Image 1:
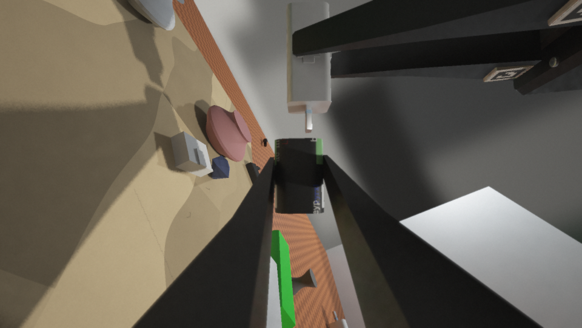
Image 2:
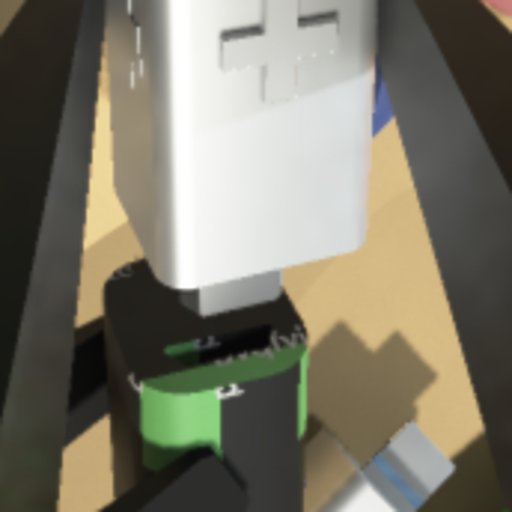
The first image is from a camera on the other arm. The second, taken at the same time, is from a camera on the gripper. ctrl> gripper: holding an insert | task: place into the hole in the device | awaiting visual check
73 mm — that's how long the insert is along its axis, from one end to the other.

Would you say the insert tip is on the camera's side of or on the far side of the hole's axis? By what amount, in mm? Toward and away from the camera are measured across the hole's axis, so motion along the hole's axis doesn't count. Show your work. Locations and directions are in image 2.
Image 2: tip at [235, 299], hole at [222, 346]
Image 1: tip at [308, 131], hole at [310, 141]
Let g be the gap along the axis, d the offset away from image 2's camera, and s the offset to the right in image 2
s ≈ 1.7 mm
In image 2 it looks 5.8 mm out along the axis: 0.74 g + 0.67 d = 5.8
In image 1 it looks -0.8 mm across the axis (right is positive): -0.96 d + 0.29 s = -0.8
Solving: g = 6.6 mm, d = 1.3 mm
=> far side, 1.3 mm
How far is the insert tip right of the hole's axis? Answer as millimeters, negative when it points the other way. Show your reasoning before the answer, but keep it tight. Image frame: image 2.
Tip at [235, 299], hole at [222, 346]
Gap along the axis ≈ 6.6 mm
Pushed straight in, it lands at [235, 338]
Its miss has a component of 13.0 px right
Scale that way ≈ 7.51 px/mm
Offset = 13.0 / 7.51 = 1.7 mm
=> 1.7
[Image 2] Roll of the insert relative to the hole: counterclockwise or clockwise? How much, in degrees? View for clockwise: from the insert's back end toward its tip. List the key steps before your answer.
Across its tip, its midline runs from [188, 310] to [282, 288]
Matched to the hole, that would run from [188, 310] to [282, 289]
So it's rolled about 1° counterclockwise
=> counterclockwise, 1°
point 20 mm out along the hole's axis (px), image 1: [309, 108]
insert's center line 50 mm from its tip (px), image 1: [307, 51]
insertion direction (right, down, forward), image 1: [0.01, 1.00, -0.07]
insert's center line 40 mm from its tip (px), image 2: [235, 29]
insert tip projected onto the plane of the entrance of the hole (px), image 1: [308, 141]
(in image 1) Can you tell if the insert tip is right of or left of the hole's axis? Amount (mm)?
left, 0.8 mm
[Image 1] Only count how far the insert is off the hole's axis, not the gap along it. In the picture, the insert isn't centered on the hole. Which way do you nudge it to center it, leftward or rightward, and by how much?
Rightward, 0.8 mm
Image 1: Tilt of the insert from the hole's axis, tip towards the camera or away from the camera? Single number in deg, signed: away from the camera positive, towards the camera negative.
0
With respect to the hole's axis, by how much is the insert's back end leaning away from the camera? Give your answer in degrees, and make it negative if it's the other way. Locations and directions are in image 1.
0
